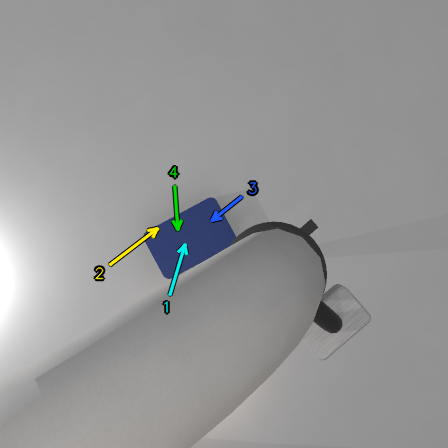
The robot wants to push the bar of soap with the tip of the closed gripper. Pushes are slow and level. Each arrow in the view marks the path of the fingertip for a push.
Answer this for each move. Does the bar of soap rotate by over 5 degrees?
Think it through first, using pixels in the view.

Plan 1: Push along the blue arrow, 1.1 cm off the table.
Center of mass: (190, 237)
Path: (241, 197) to (212, 220)
The line of the push goes through the center of mass.
That leaves almost no lever to turn it.
Answer: No
